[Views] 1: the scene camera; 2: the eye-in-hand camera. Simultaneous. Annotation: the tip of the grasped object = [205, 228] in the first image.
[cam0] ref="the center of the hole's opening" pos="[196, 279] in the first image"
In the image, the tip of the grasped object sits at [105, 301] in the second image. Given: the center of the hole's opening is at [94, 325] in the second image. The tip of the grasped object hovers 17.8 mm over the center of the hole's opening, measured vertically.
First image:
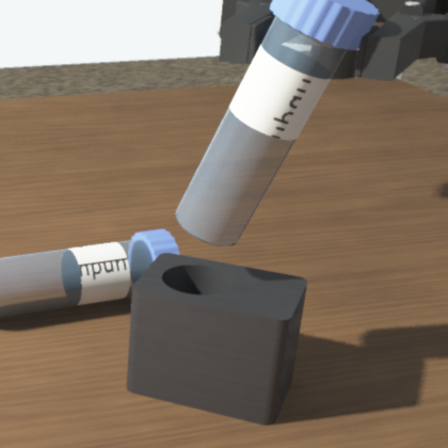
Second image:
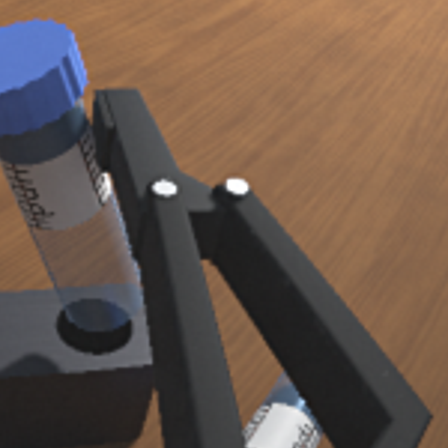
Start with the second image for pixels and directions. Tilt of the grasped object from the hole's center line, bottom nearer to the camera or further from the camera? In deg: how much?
Further, 8°

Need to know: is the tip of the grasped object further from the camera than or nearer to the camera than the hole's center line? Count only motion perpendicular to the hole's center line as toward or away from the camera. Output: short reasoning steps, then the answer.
The second image: bottom at [105, 301], hole at [94, 325]
The first image: bottom at [205, 228], hole at [196, 279]
Let g be the gap along the axis, d the offset away from the second image's camera, and s the offset to the right in the second image
s ≈ 2.1 mm
In the second image it looks 7.9 mm out along the axis: 0.69 g + 0.72 d = 7.9
In the first image it looks 18.7 mm out along the axis: 0.91 g - 0.36 d + 0.22 s = 18.7
Solving: g = 17.7 mm, d = -6.0 mm
Final answer: Nearer

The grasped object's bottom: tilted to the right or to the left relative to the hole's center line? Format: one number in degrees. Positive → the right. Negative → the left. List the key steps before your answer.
Bottom at [105, 301]
50 mm back along its center line: [59, 181]
If it were straight, that would be at [125, 165]
The difference has a component of 62.7 px to the left
At about 3.79 px/mm, that's 62.7 / 3.79 = 16.5 mm
Its upper end leans asin(16.5 / 50) = 19° that way, so its bottom points to the right
Final answer: 19
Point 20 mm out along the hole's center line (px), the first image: [201, 228]
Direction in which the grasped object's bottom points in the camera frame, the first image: [-0.33, 0.77, 0.55]
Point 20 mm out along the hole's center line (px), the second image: [101, 281]
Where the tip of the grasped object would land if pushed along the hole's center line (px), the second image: [98, 340]
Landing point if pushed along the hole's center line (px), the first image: [201, 272]

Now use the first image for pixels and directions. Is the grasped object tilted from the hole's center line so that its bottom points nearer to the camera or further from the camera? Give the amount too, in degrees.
Further, 4°
